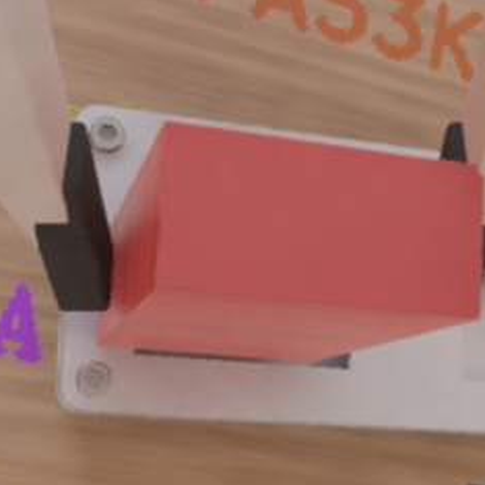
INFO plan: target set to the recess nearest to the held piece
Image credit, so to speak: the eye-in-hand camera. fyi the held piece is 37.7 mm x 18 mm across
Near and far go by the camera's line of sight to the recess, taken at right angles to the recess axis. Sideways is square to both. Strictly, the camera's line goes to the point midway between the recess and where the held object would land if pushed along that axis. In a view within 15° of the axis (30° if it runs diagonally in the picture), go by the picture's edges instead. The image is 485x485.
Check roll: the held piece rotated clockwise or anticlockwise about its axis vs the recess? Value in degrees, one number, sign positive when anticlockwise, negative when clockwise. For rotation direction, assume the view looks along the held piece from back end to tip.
0
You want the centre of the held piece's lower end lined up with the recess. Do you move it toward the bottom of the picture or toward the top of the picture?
Down
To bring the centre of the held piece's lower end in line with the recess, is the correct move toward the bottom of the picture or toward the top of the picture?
Down
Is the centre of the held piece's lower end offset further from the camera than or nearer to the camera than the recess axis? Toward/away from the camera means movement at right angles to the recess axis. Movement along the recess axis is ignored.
Nearer
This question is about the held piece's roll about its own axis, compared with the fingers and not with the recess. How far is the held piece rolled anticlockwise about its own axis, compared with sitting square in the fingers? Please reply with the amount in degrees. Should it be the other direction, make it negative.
-3
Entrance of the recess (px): (247, 307)
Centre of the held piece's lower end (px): (210, 302)
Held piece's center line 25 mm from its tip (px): (247, 277)
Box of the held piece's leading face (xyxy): [96, 238, 315, 362]
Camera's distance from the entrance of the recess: 16.1 cm
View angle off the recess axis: 17°
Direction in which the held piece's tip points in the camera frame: [-0.26, 0.06, 0.96]
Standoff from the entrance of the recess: 0.2 mm
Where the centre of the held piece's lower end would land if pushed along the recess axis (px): (209, 302)
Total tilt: 0°
